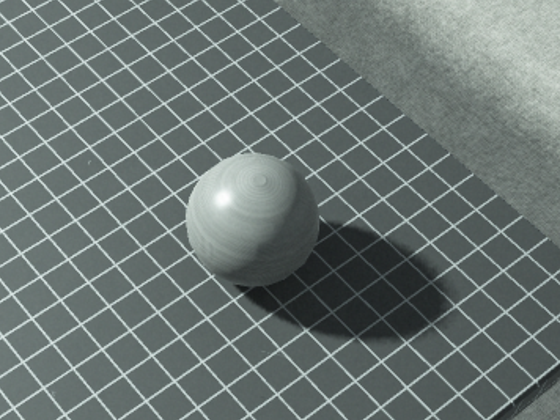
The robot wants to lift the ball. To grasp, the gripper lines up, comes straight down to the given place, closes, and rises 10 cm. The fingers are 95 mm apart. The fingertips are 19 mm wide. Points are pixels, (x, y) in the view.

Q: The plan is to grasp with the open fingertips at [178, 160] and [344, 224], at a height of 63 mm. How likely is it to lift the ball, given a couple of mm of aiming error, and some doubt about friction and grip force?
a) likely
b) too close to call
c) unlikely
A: c
